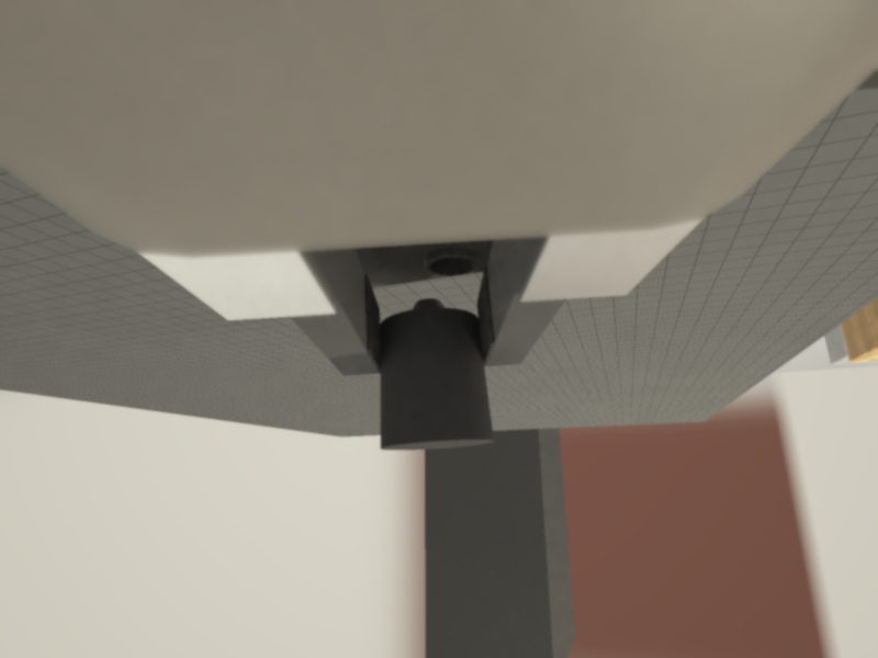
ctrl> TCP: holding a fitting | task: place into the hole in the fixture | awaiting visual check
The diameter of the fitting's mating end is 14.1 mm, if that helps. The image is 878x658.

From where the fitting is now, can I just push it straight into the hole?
Not yet. Tilt the fitting's tail end 3 degrees left, pivoting on its leading end. Shift the fitting 8.1 mm right and 13.4 mm toward the camera. Then guide it straight in.
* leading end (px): (428, 302)
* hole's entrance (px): (451, 266)
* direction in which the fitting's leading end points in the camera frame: [-0.07, -0.96, 0.28]
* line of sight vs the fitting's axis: 71 degrees
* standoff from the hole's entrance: 7.5 mm
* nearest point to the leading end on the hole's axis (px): (452, 288)
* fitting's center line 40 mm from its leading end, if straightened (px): (428, 419)
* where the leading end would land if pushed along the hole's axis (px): (427, 282)
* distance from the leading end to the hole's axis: 15.7 mm
